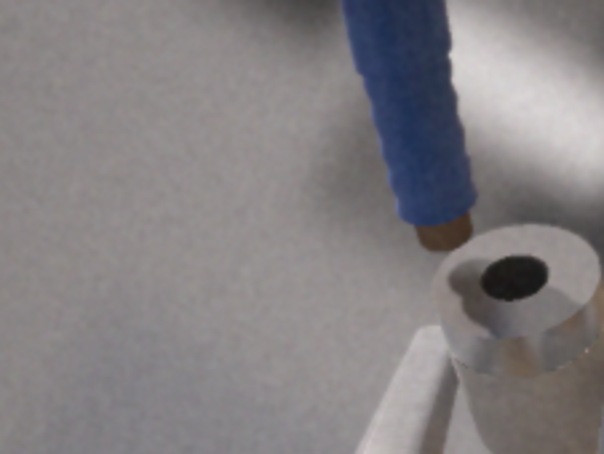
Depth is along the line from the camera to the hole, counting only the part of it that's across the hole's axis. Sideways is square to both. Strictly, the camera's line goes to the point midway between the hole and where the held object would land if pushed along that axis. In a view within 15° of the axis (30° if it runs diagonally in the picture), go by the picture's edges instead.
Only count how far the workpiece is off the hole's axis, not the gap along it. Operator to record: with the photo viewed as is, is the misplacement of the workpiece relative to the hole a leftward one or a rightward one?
Leftward
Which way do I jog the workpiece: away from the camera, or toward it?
toward
